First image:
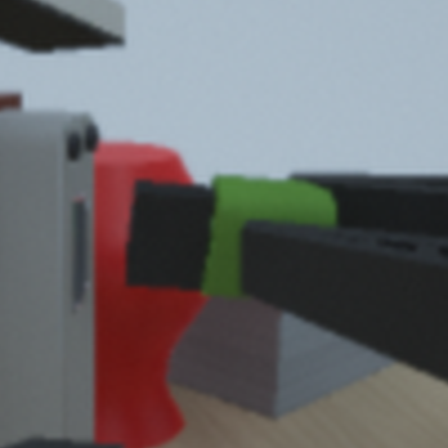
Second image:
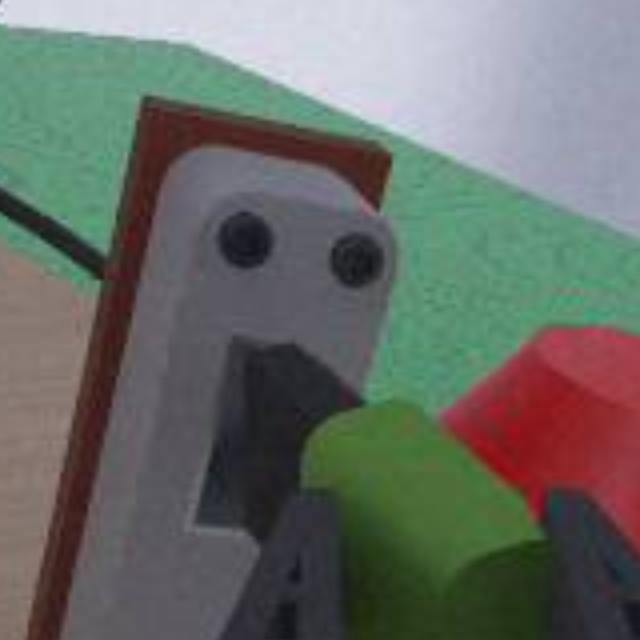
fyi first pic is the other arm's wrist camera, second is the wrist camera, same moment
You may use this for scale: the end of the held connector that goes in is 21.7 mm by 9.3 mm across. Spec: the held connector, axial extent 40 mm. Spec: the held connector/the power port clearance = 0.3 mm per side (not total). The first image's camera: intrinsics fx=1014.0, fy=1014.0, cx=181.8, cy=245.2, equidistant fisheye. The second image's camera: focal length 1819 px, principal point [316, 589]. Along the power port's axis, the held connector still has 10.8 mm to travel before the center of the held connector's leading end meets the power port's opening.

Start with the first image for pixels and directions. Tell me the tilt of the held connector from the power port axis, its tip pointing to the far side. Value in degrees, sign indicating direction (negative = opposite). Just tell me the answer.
-17

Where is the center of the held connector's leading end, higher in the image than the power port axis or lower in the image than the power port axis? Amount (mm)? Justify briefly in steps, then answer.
Tip at [129, 228], power port at [80, 251]
Gap along the axis ≈ 10.8 mm
Pushed straight in, it lands at [78, 225]
Its miss has a component of 25.8 px toward the top of the picture
Scale that way ≈ 4.87 px/mm
Offset = 25.8 / 4.87 = 5.3 mm
Answer: 5.3 mm higher

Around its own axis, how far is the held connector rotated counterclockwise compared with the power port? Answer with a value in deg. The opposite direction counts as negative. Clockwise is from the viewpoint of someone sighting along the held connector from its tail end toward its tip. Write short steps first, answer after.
Across its tip, its midline runs from [124, 273] to [135, 181]
Matched to the power port, that would run from [125, 280] to [134, 176]
So it's rolled about 16° counterclockwise
Answer: 16

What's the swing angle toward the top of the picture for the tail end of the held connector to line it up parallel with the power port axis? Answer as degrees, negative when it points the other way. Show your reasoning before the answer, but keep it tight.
Tip at [129, 228]
20 mm back along its center line: [227, 236]
If it were straight, that would be at [228, 235]
The difference has a component of 0.5 px toward the bottom of the picture
At about 4.97 px/mm, that's 0.5 / 4.97 = 0.1 mm
Its tail end leans asin(0.1 / 20) = 0° that way
Answer: 0

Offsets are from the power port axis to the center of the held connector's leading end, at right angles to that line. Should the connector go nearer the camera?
No

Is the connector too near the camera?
Yes
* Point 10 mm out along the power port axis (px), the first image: [127, 254]
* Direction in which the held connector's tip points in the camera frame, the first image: [-0.99, -0.07, -0.13]
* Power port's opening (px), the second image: [256, 442]
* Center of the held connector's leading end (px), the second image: [280, 430]
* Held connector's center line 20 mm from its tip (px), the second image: [378, 527]
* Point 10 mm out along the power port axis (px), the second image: [279, 478]
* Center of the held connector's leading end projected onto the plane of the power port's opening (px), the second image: [255, 392]

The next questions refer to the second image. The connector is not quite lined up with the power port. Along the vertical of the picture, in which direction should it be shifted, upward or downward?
Downward

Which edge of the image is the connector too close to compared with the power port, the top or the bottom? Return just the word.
top
